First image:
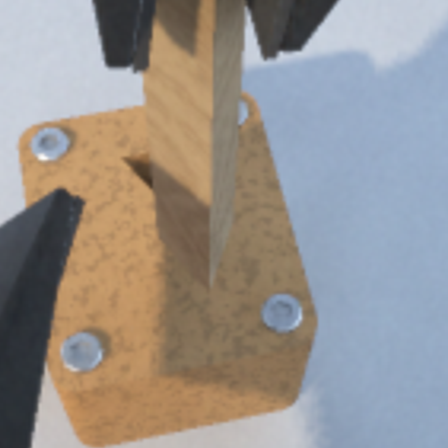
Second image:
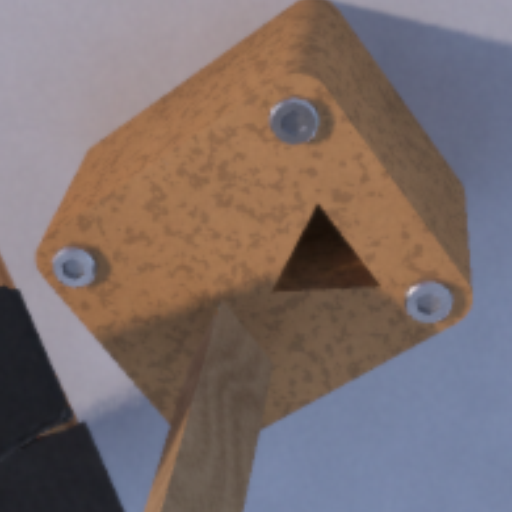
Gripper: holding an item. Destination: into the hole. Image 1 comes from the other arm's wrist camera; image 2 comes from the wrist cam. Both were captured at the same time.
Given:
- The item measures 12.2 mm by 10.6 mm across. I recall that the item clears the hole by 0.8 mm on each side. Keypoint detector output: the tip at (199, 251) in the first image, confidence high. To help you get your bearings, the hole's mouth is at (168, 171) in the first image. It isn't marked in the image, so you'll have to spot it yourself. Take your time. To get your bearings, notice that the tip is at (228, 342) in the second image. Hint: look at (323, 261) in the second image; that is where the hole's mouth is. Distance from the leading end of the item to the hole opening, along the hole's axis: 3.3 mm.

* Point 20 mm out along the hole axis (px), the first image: (164, 105)
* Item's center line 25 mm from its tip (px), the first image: (199, 177)
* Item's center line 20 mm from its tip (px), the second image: (206, 422)
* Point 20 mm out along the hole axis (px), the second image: (313, 333)
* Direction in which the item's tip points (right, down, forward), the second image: [0.20, -0.53, 0.82]
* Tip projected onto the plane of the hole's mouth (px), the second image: (230, 330)
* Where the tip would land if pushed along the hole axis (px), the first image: (199, 260)
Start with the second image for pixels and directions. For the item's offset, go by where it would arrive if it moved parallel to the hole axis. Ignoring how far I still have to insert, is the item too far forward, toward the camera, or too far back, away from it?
It's too far back.
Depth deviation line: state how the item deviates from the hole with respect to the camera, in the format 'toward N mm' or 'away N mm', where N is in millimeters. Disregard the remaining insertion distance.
away 13 mm
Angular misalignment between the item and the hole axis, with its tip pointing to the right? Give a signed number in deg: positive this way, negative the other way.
+1
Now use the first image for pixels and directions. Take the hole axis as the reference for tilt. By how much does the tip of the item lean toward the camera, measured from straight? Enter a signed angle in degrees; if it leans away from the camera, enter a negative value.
-2°
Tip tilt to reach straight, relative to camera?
2° toward the camera.
